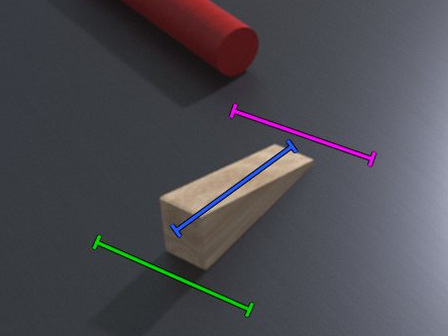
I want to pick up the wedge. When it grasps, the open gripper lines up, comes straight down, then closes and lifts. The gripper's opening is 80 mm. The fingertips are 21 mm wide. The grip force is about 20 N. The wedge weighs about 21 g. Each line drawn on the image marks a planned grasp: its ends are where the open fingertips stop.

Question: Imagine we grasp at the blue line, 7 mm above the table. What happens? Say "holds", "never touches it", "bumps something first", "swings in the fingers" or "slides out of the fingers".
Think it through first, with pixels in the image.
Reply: Open fingertips: (176, 230) and (291, 146)
Way in: a finger hits the wedge at (176, 205).
Answer: bumps something first
